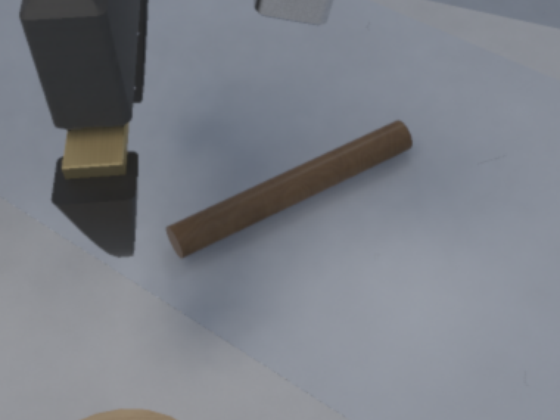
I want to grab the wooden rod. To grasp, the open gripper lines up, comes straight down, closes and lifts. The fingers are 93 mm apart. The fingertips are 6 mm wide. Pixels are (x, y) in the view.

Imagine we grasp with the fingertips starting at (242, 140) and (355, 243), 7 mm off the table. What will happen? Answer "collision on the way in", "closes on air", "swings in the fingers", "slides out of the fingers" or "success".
success
